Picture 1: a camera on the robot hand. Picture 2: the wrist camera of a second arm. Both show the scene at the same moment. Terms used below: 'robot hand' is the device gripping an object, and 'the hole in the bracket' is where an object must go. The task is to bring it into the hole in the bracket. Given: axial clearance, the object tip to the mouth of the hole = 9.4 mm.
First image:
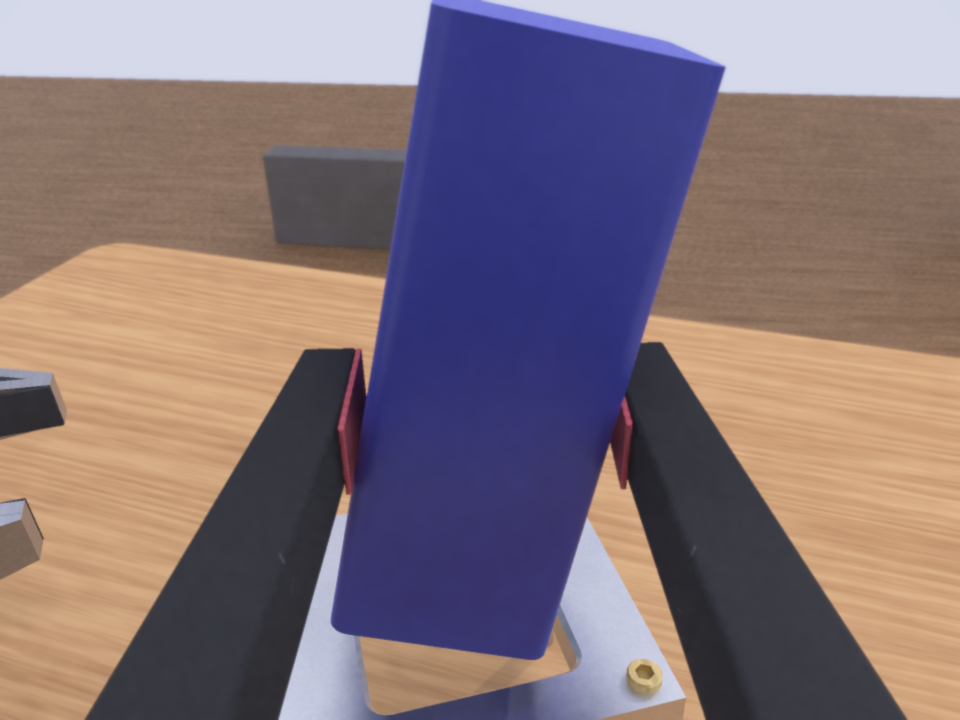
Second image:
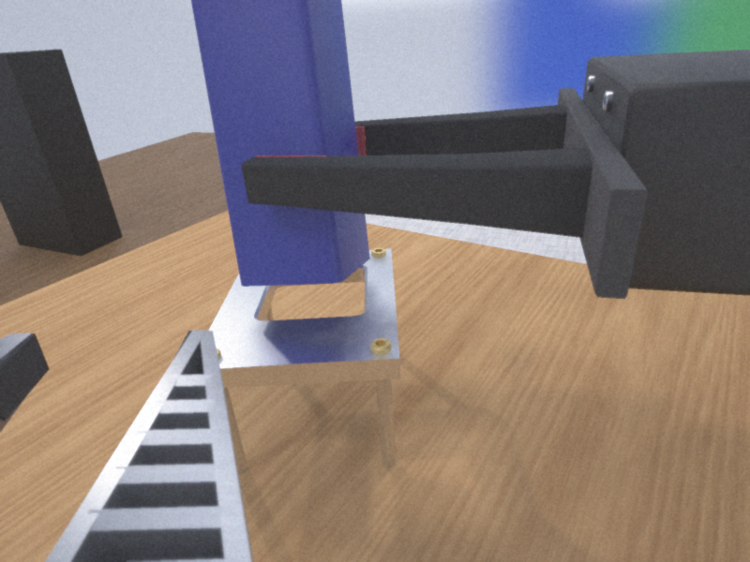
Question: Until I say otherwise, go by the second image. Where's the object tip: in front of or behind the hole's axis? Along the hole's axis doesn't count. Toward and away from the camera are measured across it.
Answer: in front
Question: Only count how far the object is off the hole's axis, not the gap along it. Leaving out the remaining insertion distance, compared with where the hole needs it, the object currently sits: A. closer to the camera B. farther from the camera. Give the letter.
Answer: A
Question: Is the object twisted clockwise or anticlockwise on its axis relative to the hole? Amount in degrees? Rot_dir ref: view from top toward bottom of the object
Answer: clockwise, 14°
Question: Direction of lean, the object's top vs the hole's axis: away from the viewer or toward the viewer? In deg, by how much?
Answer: away, 14°
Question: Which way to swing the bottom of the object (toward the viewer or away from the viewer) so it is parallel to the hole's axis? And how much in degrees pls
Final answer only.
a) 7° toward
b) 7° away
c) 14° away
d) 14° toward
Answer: c
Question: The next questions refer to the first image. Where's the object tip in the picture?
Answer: [441, 574]
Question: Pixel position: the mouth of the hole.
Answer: [455, 609]
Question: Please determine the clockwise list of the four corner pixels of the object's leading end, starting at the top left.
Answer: [354, 501], [531, 528], [547, 662], [327, 631]
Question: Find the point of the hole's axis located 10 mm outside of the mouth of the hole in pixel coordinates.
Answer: [453, 572]
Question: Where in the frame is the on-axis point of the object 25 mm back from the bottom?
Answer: [466, 464]
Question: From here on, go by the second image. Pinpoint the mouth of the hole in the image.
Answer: [314, 290]
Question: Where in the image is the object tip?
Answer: [309, 271]
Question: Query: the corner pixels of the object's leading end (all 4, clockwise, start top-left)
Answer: [237, 286], [284, 261], [371, 257], [340, 283]
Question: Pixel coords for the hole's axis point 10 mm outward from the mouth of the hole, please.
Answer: [311, 266]
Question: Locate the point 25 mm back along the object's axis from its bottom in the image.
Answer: [299, 203]
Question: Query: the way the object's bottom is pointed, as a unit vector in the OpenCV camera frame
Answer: [0.11, 0.97, 0.24]
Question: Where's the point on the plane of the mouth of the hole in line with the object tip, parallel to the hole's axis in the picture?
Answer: [312, 293]
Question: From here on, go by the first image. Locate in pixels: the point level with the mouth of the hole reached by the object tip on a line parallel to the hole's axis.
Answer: [443, 609]
